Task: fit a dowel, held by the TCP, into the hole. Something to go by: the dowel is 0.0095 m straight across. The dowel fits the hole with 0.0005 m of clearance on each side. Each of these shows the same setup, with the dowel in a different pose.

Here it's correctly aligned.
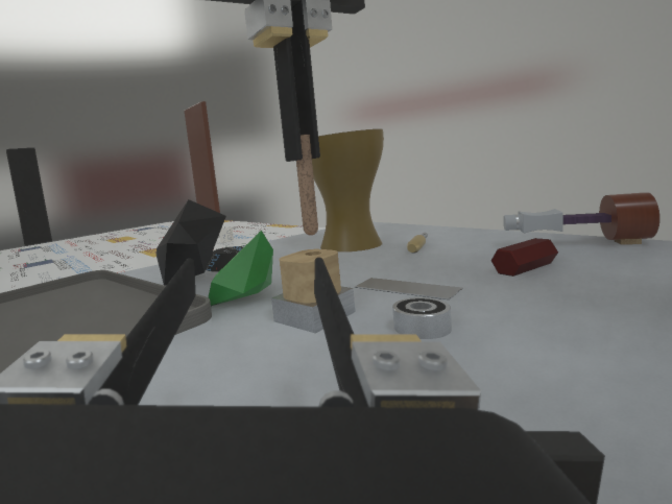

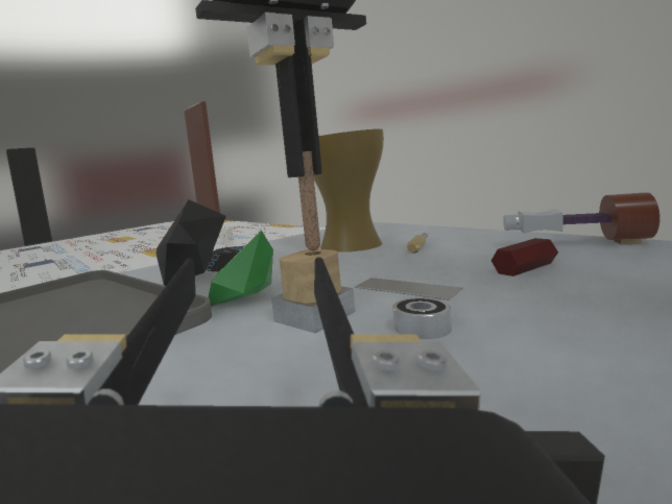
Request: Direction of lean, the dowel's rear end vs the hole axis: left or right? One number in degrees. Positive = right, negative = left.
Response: 0
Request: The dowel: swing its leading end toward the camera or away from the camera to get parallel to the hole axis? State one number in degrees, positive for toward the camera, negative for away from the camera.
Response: 0

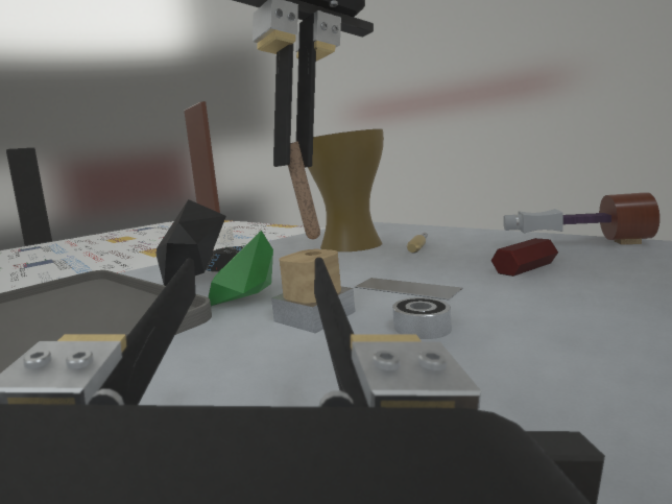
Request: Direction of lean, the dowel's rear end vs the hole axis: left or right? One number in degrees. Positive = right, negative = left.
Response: -8
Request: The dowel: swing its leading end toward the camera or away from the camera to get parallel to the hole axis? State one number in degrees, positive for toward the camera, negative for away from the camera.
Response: 6
